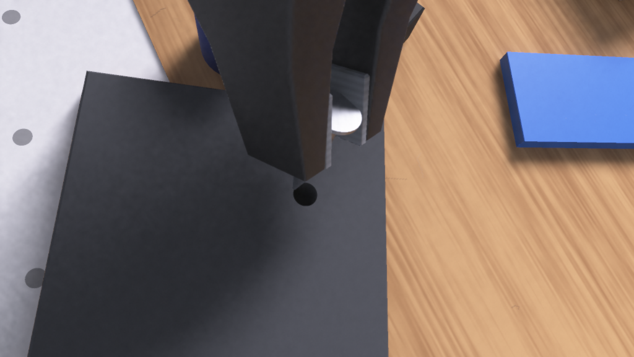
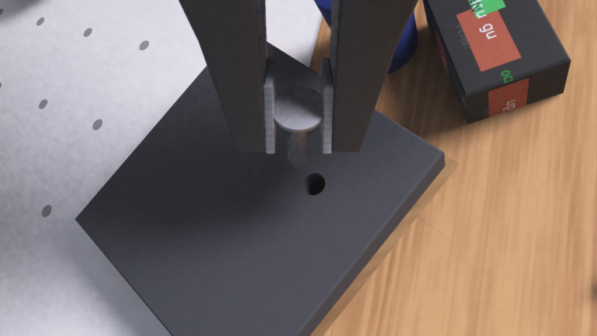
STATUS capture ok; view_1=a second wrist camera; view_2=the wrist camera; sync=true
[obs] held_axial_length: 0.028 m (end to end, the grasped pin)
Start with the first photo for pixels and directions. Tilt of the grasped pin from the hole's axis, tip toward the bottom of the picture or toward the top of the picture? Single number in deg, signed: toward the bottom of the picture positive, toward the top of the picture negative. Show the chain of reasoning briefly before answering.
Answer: Tip at [294, 188]
20 mm back along its center line: [322, 134]
If it were straight, that would be at [312, 160]
The difference has a component of 28.6 px toward the top of the picture
At about 4.35 px/mm, that's 28.6 / 4.35 = 6.6 mm
Its tail end leans asin(6.6 / 20) = 19° that way, so its tip points toward the bottom of the picture
Final answer: 19

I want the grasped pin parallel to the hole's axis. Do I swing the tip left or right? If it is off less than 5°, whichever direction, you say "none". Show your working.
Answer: Tip at [294, 188]
20 mm back along its center line: [322, 134]
If it were straight, that would be at [312, 160]
The difference has a component of 10.7 px right
At about 4.57 px/mm, that's 10.7 / 4.57 = 2.3 mm
Its tail end leans asin(2.3 / 20) = 7° that way, so its tip points left
Final answer: Right

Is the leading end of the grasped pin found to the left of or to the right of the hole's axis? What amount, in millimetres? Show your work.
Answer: Tip at [294, 188], hole at [305, 194]
Gap along the axis ≈ 4.5 mm
Pushed straight in, it lands at [290, 193]
Its miss has a component of 14.6 px left
Scale that way ≈ 3.84 px/mm
Offset = 14.6 / 3.84 = 3.8 mm
Final answer: Left, 3.8 mm

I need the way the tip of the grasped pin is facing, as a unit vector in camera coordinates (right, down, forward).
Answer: [-0.34, 0.59, 0.73]

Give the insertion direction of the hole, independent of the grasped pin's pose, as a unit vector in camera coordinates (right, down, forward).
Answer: [-0.24, 0.31, 0.92]

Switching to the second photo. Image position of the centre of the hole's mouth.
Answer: [313, 184]

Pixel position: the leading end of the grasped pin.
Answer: [298, 171]

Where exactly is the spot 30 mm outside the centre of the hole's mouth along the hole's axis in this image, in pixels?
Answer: [275, 142]

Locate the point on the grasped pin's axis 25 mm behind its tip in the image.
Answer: [298, 114]

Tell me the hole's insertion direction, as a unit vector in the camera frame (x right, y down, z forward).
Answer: [0.31, 0.33, 0.89]

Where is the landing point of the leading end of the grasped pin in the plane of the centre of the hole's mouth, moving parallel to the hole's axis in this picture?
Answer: [303, 176]

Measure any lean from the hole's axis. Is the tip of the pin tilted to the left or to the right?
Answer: The tip is tilted to the left.

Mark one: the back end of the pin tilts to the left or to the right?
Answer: right
